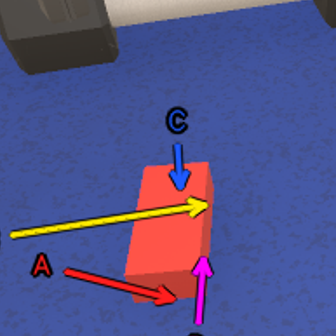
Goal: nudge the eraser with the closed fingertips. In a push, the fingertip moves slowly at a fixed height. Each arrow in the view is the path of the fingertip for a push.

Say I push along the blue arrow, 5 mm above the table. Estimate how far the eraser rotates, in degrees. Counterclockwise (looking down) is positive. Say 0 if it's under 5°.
0
